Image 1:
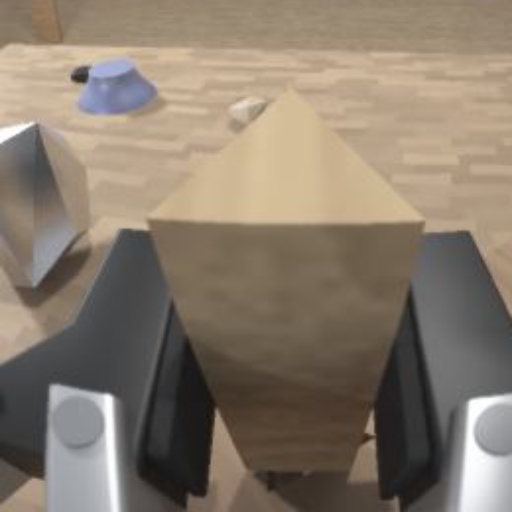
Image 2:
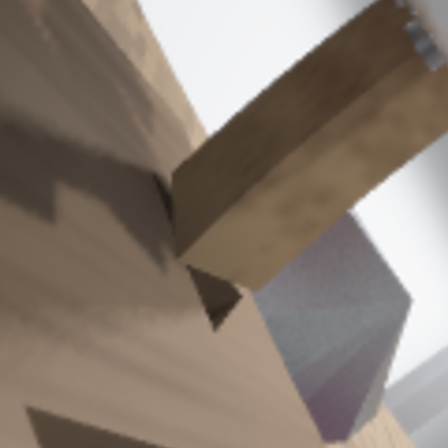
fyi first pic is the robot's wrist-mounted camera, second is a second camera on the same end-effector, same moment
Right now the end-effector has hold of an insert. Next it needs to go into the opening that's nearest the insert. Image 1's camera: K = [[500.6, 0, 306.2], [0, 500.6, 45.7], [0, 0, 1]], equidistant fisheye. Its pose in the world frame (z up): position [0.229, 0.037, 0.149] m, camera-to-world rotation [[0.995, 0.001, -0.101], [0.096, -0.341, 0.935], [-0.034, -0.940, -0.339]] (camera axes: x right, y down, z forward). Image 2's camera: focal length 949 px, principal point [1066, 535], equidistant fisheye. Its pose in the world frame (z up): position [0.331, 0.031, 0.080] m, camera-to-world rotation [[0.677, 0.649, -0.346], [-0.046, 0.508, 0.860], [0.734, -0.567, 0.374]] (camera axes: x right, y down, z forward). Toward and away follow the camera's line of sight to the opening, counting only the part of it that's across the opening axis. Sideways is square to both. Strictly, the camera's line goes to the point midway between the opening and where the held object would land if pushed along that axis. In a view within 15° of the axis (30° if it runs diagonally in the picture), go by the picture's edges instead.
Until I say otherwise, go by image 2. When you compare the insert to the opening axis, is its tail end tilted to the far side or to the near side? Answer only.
Near side
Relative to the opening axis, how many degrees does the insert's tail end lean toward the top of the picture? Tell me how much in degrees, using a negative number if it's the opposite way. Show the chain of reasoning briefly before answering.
Tip at [202, 241]
30 mm back along its center line: [400, 71]
If it were straight, that would be at [414, 97]
The difference has a component of 29.3 px toward the top of the picture
At about 8.18 px/mm, that's 29.3 / 8.18 = 3.6 mm
Its tail end leans asin(3.6 / 30) = 7° that way, so its tip points toward the bottom of the picture
Final answer: 7
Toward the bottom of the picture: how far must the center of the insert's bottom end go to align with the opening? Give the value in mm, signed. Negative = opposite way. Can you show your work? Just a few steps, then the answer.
Tip at [202, 241], opening at [202, 264]
Gap along the axis ≈ 1.3 mm
Pushed straight in, it lands at [193, 248]
Its miss has a component of 18.5 px toward the top of the picture
Scale that way ≈ 8.2 px/mm
Offset = 18.5 / 8.2 = 2.3 mm
Final answer: 2.3
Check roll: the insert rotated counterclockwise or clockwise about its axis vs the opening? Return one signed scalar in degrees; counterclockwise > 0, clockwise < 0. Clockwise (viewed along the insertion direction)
-30
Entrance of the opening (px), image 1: [305, 440]
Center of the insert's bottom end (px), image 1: [298, 445]
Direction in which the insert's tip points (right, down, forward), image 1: [0.00, 0.88, 0.48]
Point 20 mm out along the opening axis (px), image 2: [339, 166]
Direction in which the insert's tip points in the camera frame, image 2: [-0.76, 0.61, -0.22]
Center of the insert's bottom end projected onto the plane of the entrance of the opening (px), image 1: [298, 448]
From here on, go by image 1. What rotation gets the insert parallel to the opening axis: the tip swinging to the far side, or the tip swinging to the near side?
Near side
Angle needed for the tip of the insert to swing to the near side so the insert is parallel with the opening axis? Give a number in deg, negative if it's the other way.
9
